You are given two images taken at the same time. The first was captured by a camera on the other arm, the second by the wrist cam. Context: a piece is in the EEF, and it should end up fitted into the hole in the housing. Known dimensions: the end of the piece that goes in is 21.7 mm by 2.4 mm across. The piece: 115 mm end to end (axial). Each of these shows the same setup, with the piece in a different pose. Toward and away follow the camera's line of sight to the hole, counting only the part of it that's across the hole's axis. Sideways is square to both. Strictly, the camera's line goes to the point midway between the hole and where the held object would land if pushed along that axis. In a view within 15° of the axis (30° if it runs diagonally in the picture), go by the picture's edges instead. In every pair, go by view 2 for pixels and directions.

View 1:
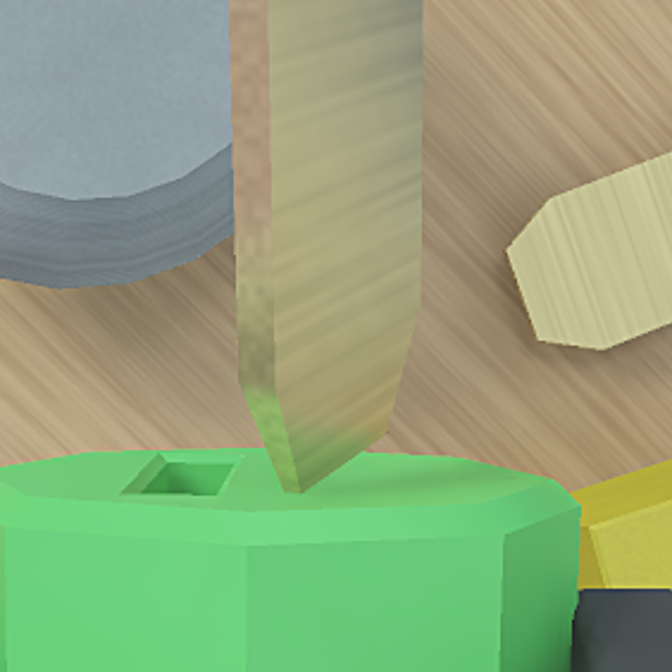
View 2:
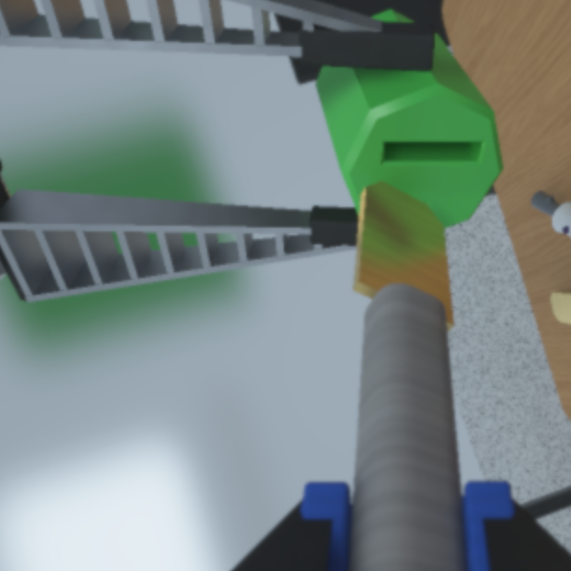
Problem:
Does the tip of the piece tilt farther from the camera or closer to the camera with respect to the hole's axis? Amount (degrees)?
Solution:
Farther, 7.3°

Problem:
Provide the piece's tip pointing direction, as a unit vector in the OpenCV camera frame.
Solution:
[0.01, -0.69, 0.72]

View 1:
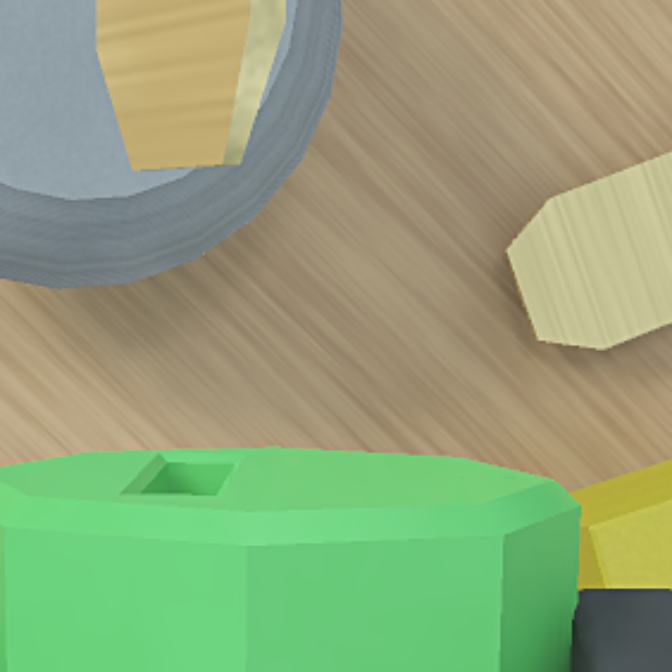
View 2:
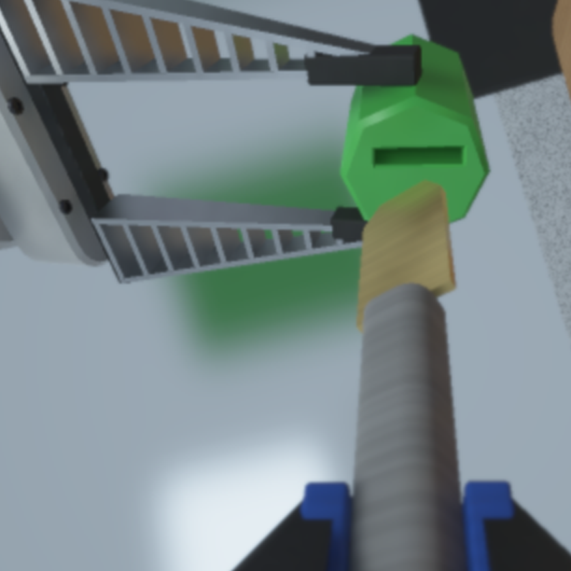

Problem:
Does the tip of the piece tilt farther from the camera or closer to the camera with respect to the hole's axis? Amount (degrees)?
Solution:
0.0°

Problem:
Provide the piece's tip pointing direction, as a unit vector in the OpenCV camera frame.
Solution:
[0.01, -0.69, 0.72]

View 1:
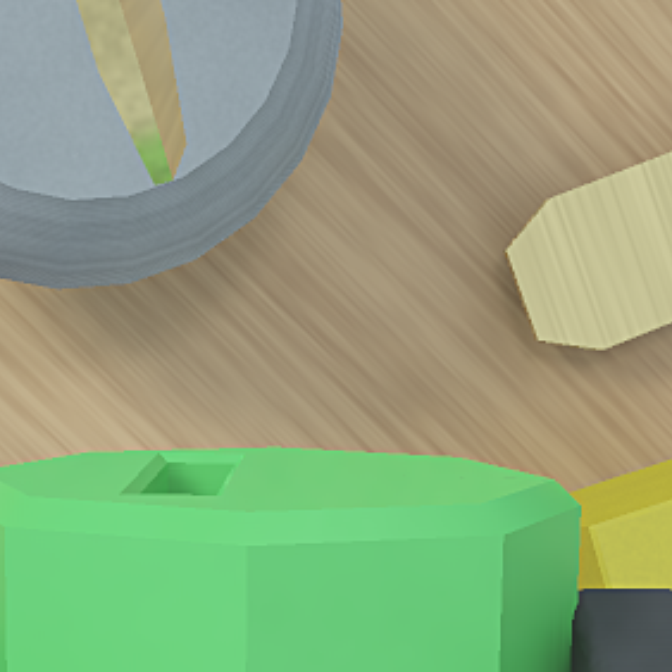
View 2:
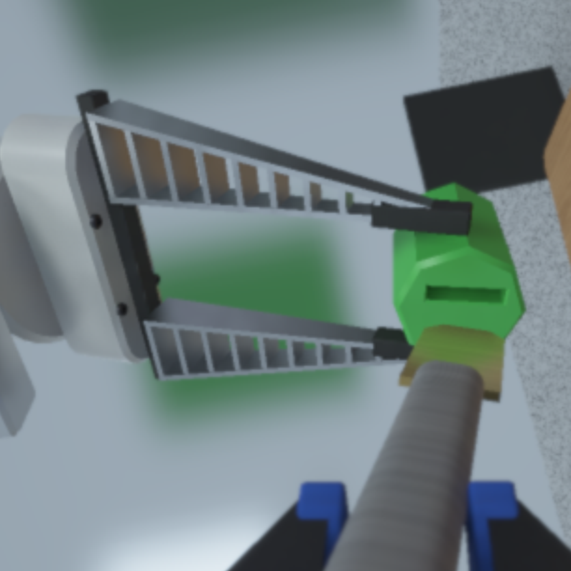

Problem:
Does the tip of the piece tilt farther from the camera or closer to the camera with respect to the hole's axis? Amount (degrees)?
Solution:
Farther, 19.2°

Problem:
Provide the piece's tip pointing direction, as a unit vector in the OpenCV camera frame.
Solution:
[0.20, -0.32, 0.93]
